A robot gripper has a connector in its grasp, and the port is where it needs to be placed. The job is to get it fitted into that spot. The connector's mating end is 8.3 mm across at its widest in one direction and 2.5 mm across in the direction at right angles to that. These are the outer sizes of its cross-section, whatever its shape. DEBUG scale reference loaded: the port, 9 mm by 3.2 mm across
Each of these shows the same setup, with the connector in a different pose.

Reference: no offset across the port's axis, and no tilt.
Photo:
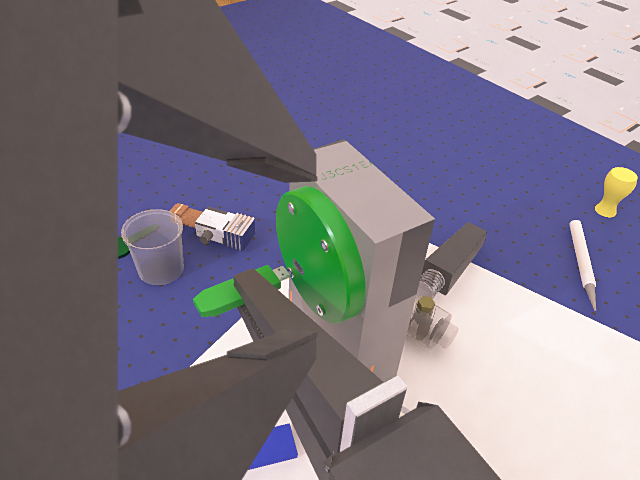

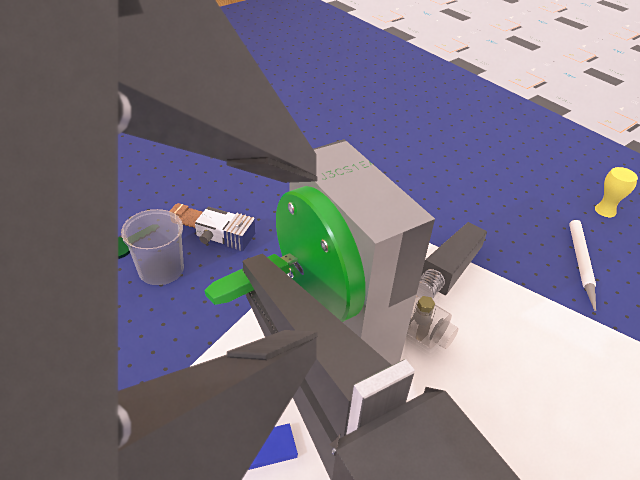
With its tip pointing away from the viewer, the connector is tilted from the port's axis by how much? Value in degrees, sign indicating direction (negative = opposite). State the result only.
3
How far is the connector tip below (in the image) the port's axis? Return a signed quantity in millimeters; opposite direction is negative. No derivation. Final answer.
-5.3
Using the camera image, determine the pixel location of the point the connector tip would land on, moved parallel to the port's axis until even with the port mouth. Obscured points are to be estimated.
(294, 257)
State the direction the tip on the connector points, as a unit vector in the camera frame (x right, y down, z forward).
[0.81, -0.39, 0.45]

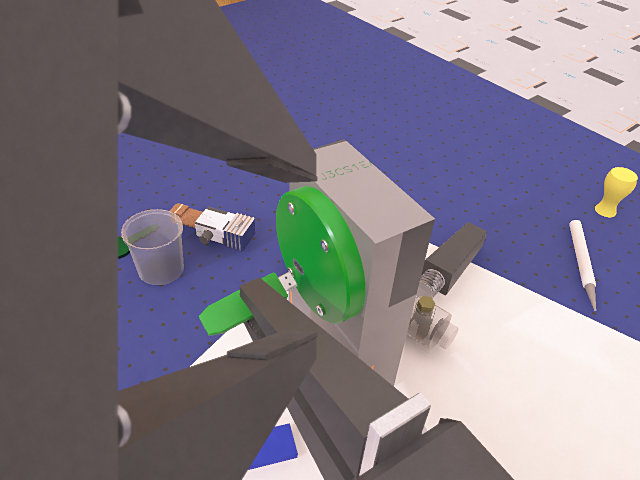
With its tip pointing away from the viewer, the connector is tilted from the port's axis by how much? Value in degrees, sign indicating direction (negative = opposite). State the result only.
-7
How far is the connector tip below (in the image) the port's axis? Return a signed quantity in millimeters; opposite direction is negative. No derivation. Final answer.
4.6
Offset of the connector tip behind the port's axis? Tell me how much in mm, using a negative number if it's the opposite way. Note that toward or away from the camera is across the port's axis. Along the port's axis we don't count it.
-10.4
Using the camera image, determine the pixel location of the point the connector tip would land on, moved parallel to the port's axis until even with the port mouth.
(308, 272)
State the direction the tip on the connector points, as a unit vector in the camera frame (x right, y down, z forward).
[0.85, -0.44, 0.29]

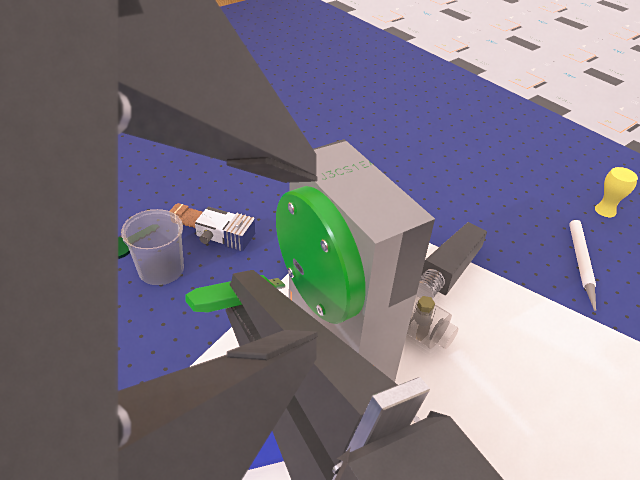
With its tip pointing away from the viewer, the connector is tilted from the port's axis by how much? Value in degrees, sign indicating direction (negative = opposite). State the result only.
11
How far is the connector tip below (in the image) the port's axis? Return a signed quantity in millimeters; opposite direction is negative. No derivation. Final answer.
4.3
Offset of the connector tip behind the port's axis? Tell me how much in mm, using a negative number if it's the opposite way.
-2.8
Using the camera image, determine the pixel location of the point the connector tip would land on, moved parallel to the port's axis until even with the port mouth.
(303, 273)
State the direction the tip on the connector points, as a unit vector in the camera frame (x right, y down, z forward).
[0.82, -0.15, 0.55]

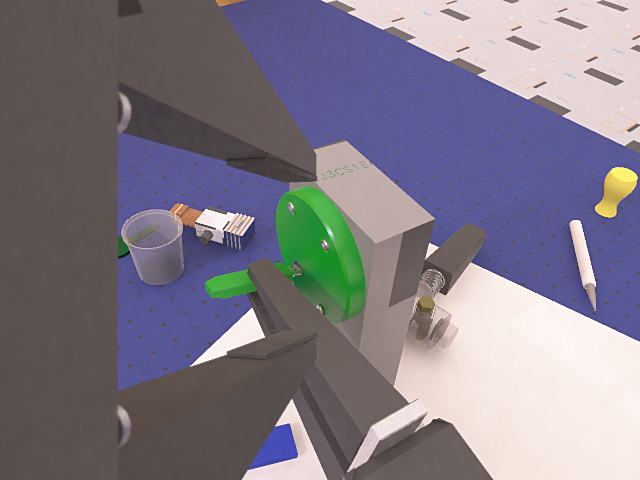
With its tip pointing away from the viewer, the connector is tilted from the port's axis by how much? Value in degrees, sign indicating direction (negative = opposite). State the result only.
3
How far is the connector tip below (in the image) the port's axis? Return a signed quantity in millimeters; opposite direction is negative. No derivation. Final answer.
1.4
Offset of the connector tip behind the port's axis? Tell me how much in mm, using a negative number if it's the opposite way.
-1.3
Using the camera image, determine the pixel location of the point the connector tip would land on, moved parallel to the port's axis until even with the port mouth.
(300, 268)
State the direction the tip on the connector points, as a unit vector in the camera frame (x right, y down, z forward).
[0.88, -0.19, 0.44]

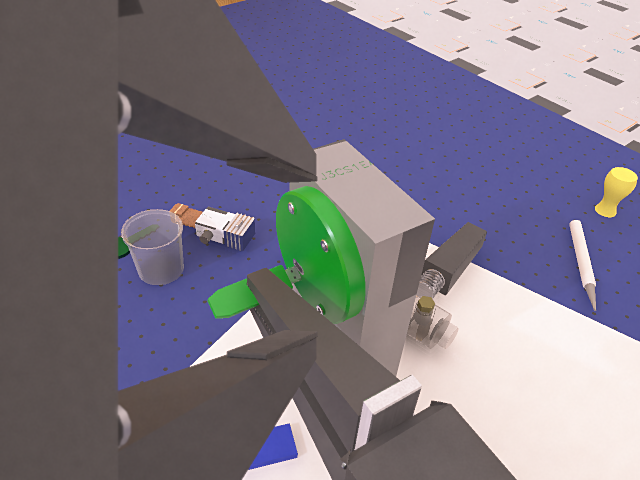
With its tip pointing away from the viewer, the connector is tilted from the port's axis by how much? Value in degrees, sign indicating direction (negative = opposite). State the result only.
0
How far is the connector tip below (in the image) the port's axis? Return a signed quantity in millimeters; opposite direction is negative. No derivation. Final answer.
3.0
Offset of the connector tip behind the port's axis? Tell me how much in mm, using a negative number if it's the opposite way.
2.9
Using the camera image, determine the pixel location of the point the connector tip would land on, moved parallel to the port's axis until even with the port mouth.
(298, 272)
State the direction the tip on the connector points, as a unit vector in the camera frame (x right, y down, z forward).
[0.85, -0.34, 0.40]

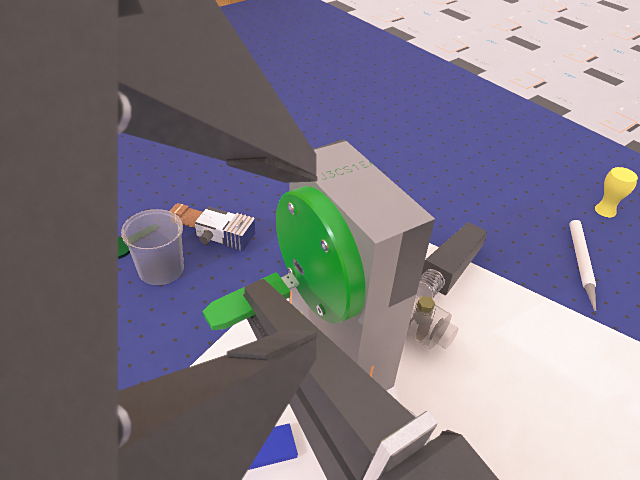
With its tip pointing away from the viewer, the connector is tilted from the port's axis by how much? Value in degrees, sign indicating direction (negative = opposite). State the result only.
-1
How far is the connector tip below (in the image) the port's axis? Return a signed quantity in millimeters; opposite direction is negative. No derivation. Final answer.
5.1
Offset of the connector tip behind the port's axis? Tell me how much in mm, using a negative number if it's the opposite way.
-4.2
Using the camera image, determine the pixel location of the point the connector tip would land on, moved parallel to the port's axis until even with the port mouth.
(304, 274)
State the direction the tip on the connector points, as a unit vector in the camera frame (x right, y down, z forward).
[0.84, -0.39, 0.38]

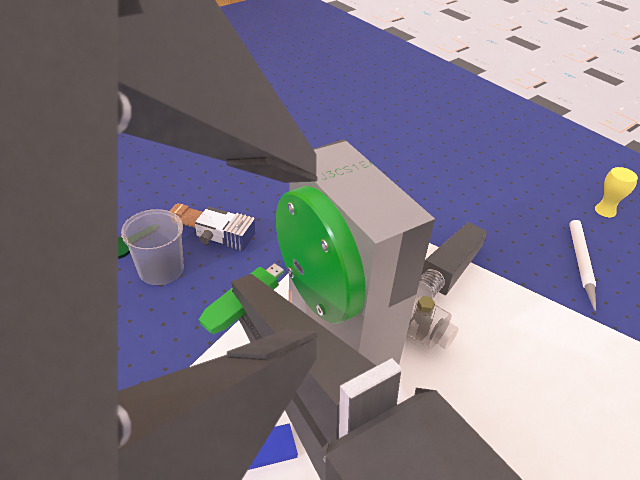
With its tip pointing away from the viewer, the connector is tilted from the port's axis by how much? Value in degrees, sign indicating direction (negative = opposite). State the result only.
3
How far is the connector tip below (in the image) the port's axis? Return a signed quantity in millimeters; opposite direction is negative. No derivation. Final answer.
-3.2
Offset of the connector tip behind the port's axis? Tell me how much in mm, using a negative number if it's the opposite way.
2.9
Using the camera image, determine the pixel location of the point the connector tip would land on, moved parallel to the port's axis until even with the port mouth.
(294, 261)
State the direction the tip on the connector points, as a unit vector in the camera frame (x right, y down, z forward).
[0.70, -0.57, 0.44]
